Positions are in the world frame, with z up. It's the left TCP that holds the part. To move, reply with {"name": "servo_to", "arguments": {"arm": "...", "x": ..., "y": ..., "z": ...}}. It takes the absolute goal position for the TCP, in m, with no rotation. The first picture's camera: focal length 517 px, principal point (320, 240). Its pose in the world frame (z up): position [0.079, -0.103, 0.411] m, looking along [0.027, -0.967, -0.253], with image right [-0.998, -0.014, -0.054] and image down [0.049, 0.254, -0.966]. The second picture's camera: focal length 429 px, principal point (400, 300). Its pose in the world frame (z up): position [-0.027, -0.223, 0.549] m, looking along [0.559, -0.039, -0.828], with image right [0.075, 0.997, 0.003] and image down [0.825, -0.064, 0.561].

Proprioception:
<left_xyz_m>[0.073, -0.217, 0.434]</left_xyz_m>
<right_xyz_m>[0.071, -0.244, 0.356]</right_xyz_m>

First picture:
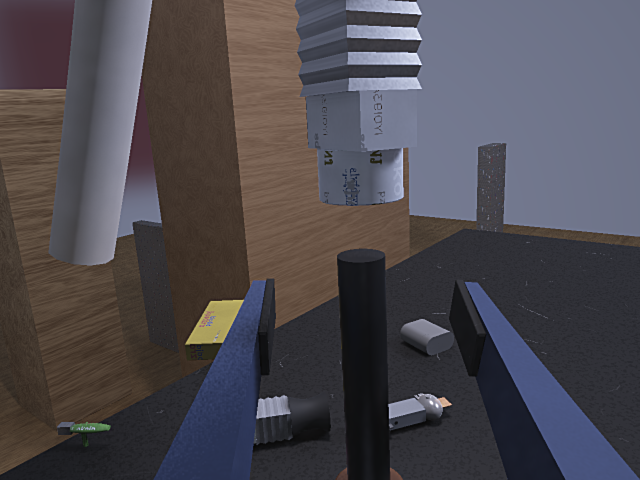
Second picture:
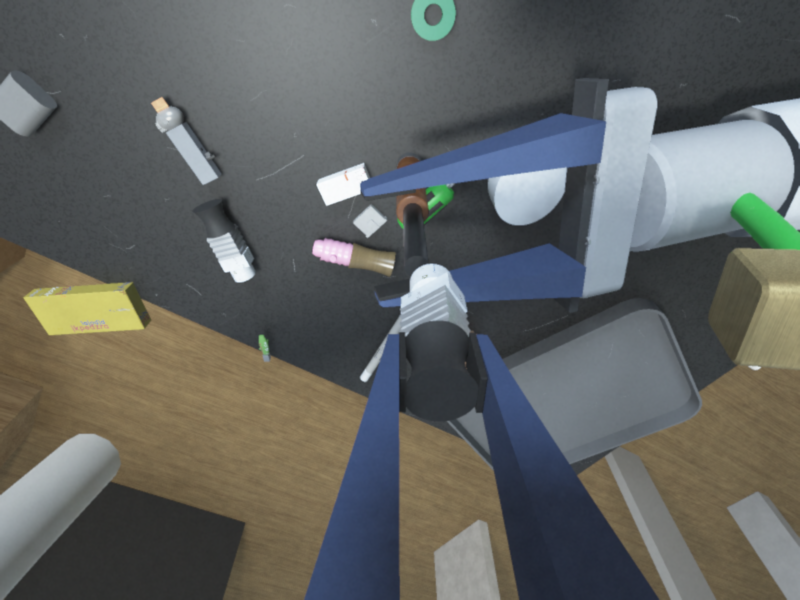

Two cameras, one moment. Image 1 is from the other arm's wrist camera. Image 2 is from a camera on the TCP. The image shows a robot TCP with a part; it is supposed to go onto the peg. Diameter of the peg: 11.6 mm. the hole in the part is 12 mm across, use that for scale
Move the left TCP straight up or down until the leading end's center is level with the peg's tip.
{"name": "servo_to", "arguments": {"arm": "left", "x": 0.073, "y": -0.217, "z": 0.419}}
